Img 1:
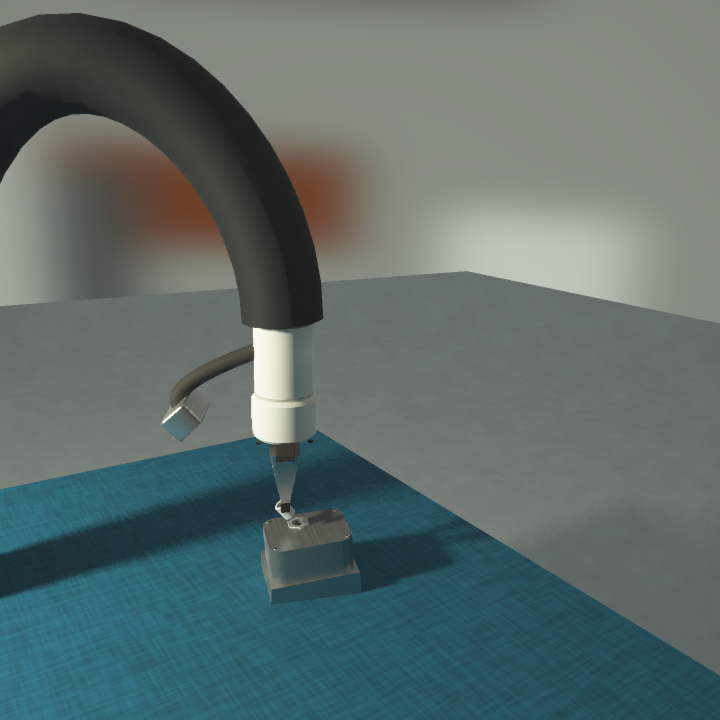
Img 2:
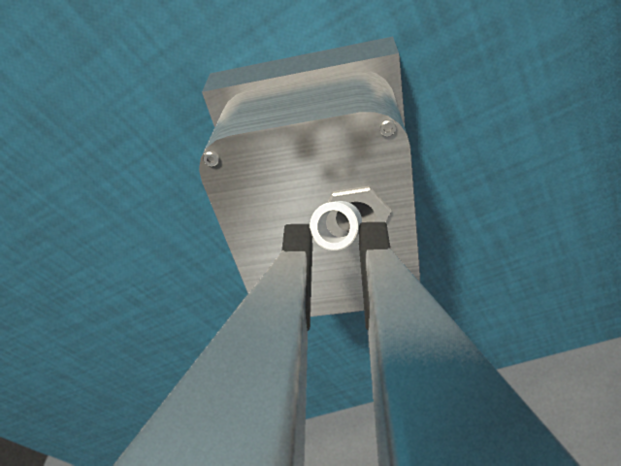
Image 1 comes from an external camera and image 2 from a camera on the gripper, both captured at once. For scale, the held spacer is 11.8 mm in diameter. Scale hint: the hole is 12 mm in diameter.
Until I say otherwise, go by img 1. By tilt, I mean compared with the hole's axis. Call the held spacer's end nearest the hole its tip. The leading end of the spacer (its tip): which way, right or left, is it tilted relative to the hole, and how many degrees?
Right, 33°

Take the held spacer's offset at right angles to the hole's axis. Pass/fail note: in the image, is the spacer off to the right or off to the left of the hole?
Off to the left

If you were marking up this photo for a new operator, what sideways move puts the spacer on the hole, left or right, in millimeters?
Right, 7 mm

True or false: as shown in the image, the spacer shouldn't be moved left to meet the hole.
True

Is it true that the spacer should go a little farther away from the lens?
Yes

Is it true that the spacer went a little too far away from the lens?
No

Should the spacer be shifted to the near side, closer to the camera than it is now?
No

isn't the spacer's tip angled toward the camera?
no

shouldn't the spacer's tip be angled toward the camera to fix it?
yes
